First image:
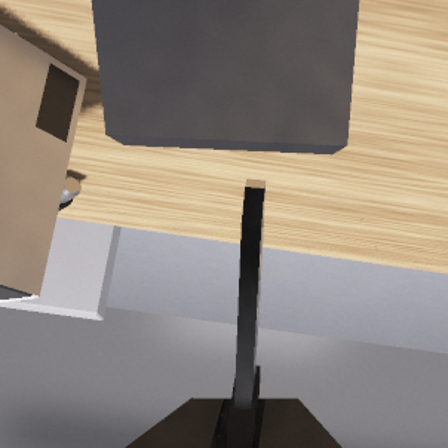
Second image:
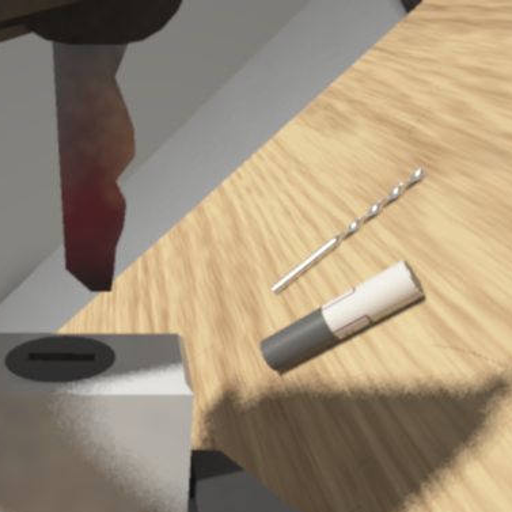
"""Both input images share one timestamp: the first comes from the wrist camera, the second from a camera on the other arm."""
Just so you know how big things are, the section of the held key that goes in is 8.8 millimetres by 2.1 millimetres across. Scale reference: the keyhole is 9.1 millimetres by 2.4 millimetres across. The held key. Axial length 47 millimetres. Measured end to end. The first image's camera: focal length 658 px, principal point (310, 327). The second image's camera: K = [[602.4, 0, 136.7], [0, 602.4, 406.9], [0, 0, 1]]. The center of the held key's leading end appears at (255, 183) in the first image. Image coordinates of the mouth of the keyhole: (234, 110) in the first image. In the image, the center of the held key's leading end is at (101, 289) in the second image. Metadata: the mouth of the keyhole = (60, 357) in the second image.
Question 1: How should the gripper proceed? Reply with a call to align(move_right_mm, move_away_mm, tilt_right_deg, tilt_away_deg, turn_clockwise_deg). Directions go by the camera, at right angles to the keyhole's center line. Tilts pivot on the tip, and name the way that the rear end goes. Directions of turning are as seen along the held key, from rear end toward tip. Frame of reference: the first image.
align(-2.1, -5.5, 2, 0, 1)

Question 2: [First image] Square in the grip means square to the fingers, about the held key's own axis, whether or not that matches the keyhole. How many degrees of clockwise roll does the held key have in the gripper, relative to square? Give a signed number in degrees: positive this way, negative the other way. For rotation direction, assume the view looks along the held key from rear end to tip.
0

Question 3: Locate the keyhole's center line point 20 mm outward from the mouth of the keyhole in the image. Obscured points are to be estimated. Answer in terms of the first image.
(235, 297)

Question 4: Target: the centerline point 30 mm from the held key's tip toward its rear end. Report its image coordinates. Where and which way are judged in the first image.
(244, 404)

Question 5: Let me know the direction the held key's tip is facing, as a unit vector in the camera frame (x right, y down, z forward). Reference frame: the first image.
[0.09, -0.85, -0.51]

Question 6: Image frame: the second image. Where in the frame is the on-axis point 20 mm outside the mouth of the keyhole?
(51, 202)

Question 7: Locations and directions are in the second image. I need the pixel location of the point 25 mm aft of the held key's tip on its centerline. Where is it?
(95, 67)

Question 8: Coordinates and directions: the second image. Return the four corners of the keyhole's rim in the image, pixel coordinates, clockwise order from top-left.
(28, 353), (95, 353), (94, 361), (25, 361)

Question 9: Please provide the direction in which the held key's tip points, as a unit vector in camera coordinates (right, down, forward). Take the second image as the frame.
[-0.01, 0.85, 0.52]

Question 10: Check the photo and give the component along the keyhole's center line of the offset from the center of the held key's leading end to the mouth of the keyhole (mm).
9 mm

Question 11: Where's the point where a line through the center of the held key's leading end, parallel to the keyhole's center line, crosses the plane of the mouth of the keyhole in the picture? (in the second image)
(102, 352)

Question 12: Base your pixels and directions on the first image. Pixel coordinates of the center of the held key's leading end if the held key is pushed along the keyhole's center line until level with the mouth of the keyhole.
(256, 98)

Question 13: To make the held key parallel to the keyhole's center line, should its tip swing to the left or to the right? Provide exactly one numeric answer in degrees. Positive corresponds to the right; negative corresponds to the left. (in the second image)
0
